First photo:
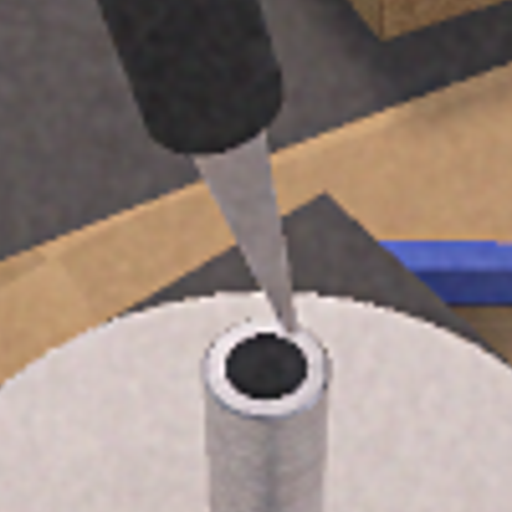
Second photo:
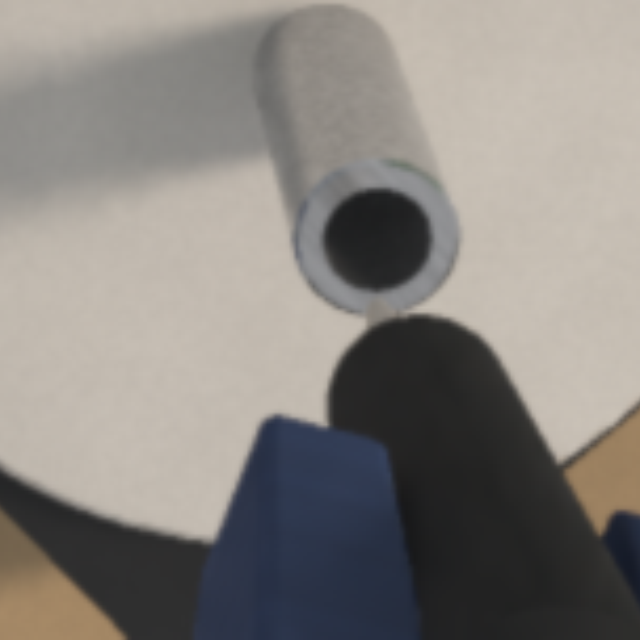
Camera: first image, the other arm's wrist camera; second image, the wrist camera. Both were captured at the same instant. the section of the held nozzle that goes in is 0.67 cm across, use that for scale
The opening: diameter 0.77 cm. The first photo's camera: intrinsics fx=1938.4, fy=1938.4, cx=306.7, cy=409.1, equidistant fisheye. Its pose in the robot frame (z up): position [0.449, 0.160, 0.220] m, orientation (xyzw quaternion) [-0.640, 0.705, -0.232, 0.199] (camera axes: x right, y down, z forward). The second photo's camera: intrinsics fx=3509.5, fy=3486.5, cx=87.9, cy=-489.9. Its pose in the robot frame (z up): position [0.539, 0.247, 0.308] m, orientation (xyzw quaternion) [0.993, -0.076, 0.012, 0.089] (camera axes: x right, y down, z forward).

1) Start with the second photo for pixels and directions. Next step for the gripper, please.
Swing the held nozzle's back end 12 degrees away from the viewer, pivoting on its leading end. Shift the held nozzle 1.4 mm to the right and 2.0 mm toward the viewer. Then push it straight in.
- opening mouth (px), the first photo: (266, 366)
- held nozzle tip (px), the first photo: (291, 329)
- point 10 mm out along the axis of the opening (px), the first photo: (266, 297)
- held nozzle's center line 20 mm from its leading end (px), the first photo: (241, 183)
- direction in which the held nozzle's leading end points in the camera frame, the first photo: [0.19, 0.55, 0.81]
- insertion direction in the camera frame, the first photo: [-0.02, 0.58, 0.81]
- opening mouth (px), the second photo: (377, 239)
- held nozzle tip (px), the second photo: (377, 308)
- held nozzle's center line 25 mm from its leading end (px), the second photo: (411, 389)
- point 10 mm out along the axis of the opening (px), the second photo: (395, 297)
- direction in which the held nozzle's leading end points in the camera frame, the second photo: [0.00, 0.03, 1.00]
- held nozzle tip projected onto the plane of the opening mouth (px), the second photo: (366, 271)
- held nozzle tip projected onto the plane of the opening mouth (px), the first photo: (291, 374)

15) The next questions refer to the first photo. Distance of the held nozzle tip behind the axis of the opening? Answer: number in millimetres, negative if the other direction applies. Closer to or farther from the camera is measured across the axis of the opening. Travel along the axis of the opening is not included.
-0.9

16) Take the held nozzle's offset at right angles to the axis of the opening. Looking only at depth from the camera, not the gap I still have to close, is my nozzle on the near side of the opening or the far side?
It's on the near side.
